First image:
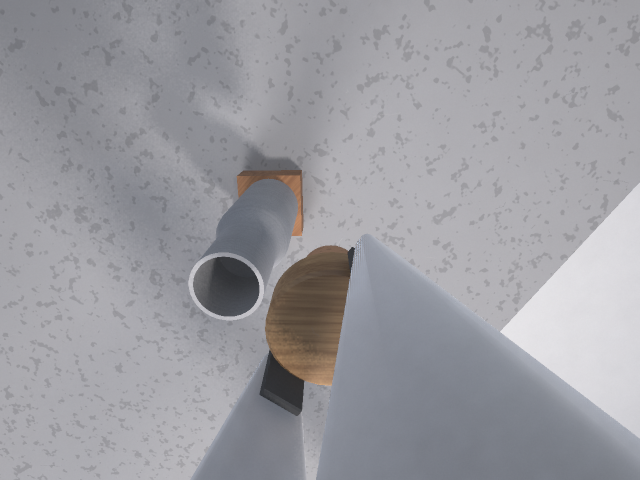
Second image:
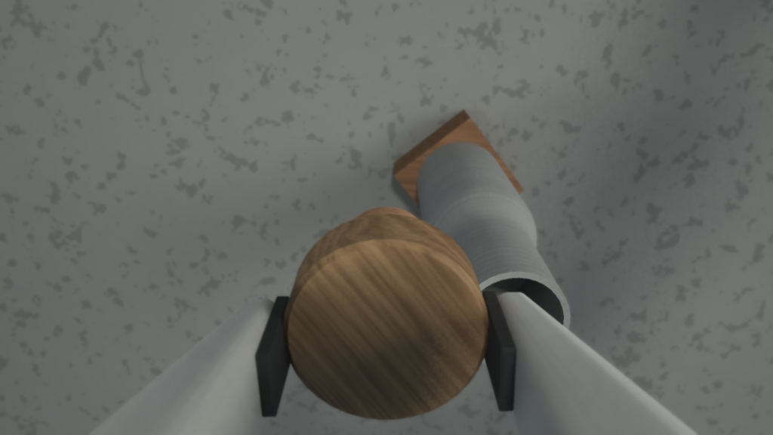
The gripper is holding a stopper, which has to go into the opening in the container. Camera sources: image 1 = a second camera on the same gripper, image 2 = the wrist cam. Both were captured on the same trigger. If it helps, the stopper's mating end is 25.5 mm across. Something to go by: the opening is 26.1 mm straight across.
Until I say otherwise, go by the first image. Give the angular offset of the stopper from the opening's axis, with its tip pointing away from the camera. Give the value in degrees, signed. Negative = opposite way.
-0.1
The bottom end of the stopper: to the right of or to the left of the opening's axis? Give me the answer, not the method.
Right
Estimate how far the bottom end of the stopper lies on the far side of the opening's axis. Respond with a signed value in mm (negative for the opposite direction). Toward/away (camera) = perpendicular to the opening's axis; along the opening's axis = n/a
-22
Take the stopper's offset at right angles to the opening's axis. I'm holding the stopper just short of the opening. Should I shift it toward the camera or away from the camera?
I should shift it away from the camera.
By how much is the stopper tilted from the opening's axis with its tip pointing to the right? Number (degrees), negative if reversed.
-0.1
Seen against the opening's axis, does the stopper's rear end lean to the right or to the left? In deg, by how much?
0.1 deg right
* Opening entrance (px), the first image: [226, 287]
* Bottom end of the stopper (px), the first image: [330, 272]
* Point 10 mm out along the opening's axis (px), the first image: [219, 299]
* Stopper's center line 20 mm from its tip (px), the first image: [331, 299]
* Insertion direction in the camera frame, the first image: [0.00, -0.34, 0.94]
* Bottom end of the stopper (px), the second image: [386, 249]
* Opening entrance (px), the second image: [514, 322]
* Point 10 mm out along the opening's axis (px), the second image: [522, 343]
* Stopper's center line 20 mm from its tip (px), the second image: [386, 287]
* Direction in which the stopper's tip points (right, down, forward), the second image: [0.00, -0.34, 0.94]
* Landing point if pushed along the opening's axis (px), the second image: [386, 233]
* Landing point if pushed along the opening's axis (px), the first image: [330, 261]
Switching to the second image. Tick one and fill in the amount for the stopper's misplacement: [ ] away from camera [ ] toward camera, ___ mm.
Toward camera, 33 mm
